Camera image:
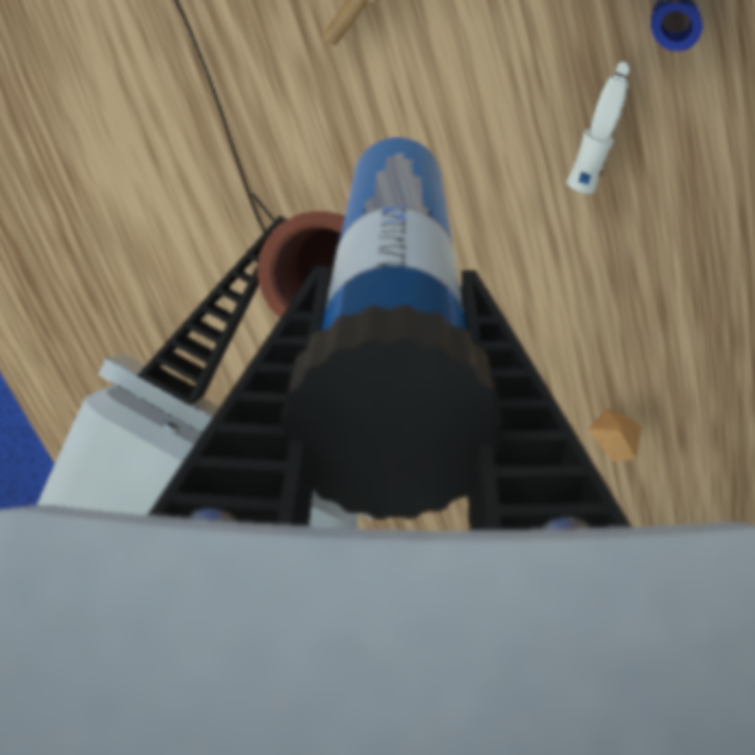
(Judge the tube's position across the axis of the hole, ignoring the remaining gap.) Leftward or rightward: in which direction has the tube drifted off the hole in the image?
Rightward
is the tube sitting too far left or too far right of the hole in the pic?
too far right
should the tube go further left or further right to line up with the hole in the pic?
further left
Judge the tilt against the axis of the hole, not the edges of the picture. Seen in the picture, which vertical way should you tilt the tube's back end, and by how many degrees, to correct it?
Up, 20°
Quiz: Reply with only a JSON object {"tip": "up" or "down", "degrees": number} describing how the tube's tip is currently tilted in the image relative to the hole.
{"tip": "up", "degrees": 20}
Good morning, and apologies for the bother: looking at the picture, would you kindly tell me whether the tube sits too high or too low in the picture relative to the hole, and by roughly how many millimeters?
Too high, by 24.0 mm
